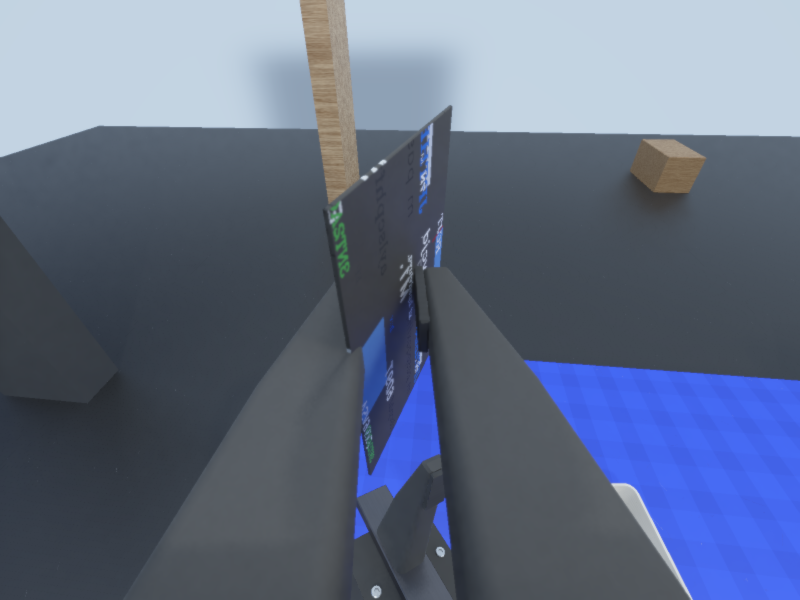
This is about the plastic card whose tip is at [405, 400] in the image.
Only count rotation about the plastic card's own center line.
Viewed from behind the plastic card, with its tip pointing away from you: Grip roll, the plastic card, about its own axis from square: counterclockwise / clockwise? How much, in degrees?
25° clockwise
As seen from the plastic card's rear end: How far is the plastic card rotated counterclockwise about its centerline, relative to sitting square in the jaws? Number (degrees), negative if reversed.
-25
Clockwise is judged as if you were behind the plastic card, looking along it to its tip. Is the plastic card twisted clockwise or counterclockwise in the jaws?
Clockwise
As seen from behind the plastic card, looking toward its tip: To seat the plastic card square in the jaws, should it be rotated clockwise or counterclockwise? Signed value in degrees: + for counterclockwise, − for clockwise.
25
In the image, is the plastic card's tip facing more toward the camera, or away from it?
Away
